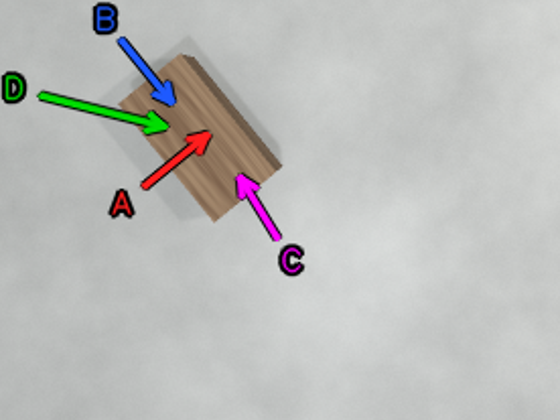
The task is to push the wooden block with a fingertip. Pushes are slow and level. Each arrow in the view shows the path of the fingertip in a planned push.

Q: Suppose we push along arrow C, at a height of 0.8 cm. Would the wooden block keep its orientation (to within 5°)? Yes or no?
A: Yes
